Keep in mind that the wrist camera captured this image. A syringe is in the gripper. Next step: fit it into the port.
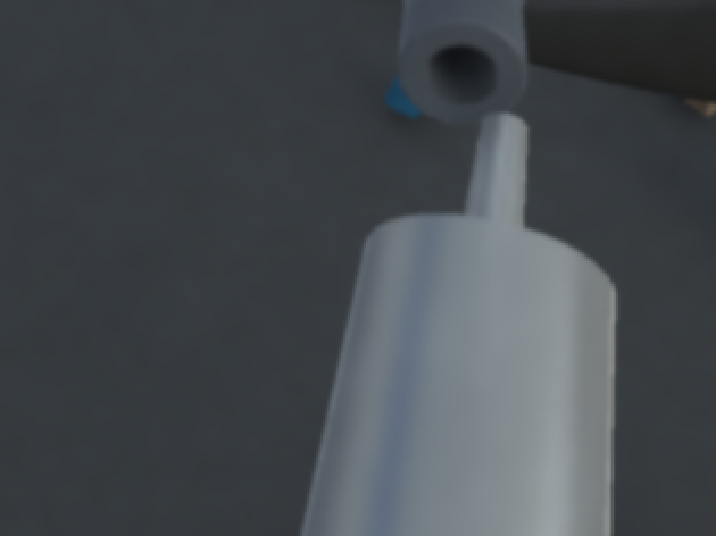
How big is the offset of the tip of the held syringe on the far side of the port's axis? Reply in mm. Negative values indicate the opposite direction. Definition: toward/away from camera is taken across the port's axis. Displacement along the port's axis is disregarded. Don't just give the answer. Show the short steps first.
Leading end at [504, 125], port at [461, 75]
Gap along the axis ≈ 0.9 mm
Pushed straight in, it lands at [504, 119]
Its miss has a component of 43.1 px farther from the camera
Scale that way ≈ 7.92 px/mm
Offset = 43.1 / 7.92 = 5.4 mm
Answer: 5.4

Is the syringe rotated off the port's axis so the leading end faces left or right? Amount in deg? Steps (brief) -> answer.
Leading end at [504, 125]
30 mm back along its center line: [462, 470]
If it were straight, that would be at [519, 412]
The difference has a component of 58.1 px left
At about 13.42 px/mm, that's 58.1 / 13.42 = 4.3 mm
Its rear end leans asin(4.3 / 30) = 8° that way, so its leading end points right
Answer: 8° right

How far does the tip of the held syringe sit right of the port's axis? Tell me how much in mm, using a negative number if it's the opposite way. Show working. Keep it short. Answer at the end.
Leading end at [504, 125], port at [461, 75]
Gap along the axis ≈ 0.9 mm
Pushed straight in, it lands at [504, 119]
Its miss has a component of 41.7 px right
Scale that way ≈ 9.82 px/mm
Offset = 41.7 / 9.82 = 4.2 mm
Answer: 4.2

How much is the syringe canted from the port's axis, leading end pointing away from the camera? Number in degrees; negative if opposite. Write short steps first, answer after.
If it were straight, the syringe would be seen about 41° from end-on
It's seen about 60° from end-on
Its rear end leans 60 - 41 = 19° farther from the camera, so its leading end points closer to the camera
Answer: -19

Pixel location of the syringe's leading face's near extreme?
[503, 113]

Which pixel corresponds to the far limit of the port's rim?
[462, 104]

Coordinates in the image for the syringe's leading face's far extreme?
[505, 136]

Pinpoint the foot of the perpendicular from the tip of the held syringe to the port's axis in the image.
[461, 81]
